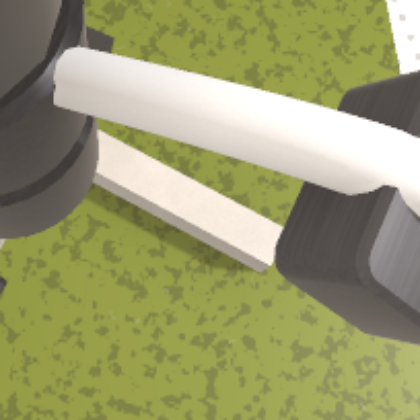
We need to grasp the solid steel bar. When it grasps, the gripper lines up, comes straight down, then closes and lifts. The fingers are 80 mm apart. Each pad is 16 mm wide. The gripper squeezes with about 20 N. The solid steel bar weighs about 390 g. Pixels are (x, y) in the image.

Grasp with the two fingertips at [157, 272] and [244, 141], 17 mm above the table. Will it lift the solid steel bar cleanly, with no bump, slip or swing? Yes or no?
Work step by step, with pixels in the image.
Way in: clear.
The fingers overlap it by 3 mm from their tips.
Width at the pads: 20 mm
Once gripped, the pads press on it head-on.
Weight: about 390 g
Center of mass: [165, 193], 19 mm horizontally from the middle of where it's gripped
The pads can hold that.
Answer: Yes
